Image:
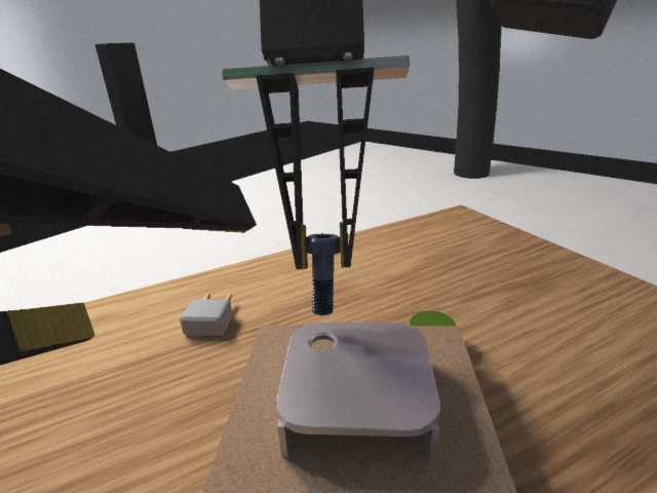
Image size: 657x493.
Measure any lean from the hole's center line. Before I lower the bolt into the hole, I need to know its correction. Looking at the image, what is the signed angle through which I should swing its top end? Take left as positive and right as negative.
3°
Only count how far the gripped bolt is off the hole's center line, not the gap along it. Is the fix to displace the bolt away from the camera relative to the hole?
No
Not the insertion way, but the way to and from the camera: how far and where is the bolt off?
9.6 mm too far from the camera
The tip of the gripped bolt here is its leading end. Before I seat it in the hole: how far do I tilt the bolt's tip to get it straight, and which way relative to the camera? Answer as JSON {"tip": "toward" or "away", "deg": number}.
{"tip": "away", "deg": 13}
